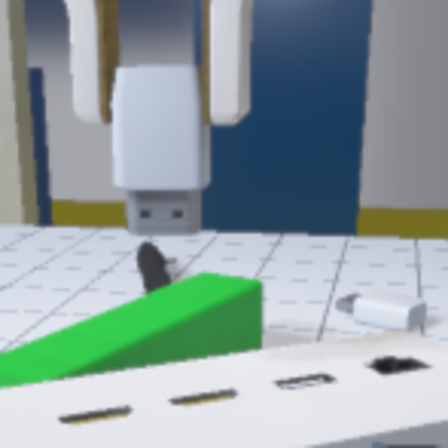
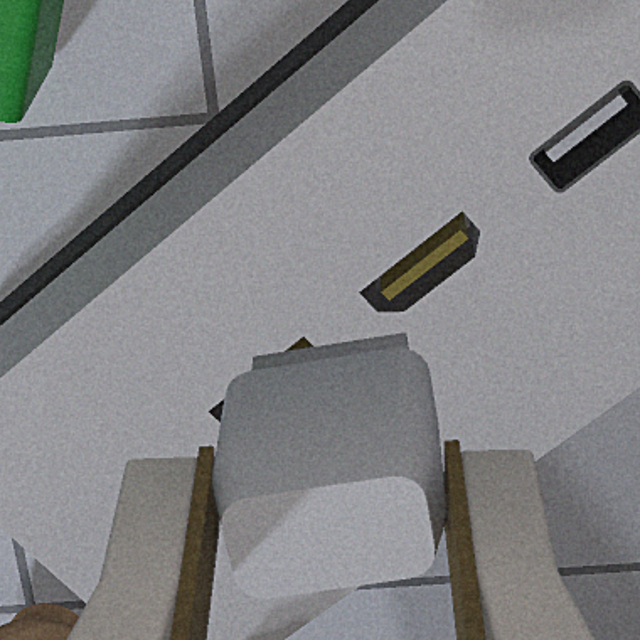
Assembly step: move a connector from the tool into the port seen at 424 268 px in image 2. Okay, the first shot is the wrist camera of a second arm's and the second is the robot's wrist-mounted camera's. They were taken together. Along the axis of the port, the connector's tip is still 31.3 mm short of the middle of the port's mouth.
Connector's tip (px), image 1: (163, 234)
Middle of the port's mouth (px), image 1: (205, 397)
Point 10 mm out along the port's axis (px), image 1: (205, 350)
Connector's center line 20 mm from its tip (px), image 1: (162, 125)
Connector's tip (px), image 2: (333, 365)
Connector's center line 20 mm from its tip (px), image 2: (330, 471)
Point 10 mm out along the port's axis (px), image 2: (429, 306)
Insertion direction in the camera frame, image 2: [0.01, -0.48, 0.88]
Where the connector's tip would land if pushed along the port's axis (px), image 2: (335, 236)
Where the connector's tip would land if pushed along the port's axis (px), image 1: (165, 385)
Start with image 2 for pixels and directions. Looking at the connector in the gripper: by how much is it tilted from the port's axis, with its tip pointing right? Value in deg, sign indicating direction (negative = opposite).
0
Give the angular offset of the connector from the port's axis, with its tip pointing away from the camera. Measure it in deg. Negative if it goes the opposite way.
1
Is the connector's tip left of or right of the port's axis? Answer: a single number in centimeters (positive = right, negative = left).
-0.9
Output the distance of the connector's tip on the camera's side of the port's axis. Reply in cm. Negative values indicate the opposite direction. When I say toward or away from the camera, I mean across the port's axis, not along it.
0.4
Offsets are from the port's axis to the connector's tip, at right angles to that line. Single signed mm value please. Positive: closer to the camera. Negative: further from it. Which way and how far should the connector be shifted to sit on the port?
-4
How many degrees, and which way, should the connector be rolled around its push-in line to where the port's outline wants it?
31° counterclockwise.
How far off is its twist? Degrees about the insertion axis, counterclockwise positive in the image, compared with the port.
-31
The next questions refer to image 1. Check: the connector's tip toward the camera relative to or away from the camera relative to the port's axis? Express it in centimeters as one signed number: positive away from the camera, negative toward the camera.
0.7
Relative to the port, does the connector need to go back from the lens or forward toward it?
Forward toward the lens, 7 mm.
